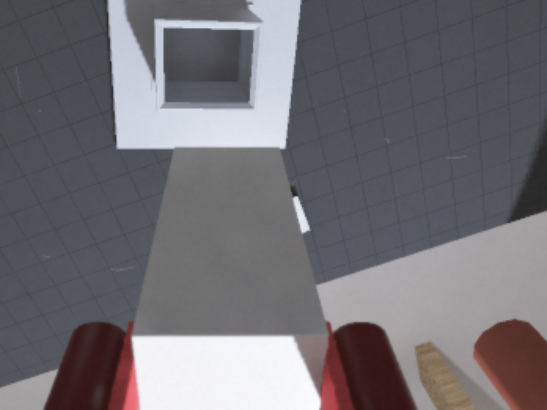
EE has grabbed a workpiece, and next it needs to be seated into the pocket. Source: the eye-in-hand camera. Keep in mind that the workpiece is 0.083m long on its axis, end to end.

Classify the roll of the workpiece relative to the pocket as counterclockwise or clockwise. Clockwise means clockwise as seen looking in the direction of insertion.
counterclockwise
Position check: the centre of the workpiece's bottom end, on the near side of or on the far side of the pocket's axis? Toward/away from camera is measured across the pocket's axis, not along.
far side
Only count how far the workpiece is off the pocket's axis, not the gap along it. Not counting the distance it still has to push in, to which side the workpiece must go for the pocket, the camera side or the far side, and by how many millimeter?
To the camera side, 18.2 mm.
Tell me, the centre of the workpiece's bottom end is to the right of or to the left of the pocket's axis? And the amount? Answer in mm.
left, 6.0 mm
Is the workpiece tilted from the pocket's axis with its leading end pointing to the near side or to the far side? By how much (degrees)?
far side, 1.8°
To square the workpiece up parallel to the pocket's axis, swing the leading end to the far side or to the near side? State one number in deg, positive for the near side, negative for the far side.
1.8
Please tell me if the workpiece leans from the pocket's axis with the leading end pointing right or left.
right
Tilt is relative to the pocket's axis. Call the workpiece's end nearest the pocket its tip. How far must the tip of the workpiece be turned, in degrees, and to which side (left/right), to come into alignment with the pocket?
5.8 degrees, left
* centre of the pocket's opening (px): [208, 68]
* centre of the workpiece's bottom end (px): [226, 184]
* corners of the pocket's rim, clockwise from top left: [163, 28], [255, 30], [250, 104], [164, 103]
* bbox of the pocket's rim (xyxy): [163, 28, 255, 104]
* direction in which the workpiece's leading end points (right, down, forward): [0.00, -0.50, 0.86]
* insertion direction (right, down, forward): [-0.11, -0.50, 0.86]
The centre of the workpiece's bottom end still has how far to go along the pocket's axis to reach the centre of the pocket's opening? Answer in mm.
Can't tell exactly when looking along the axis: about 53 to 76 mm. A side view would help.
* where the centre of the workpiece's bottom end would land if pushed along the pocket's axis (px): [207, 115]
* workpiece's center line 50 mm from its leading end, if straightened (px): [252, 278]
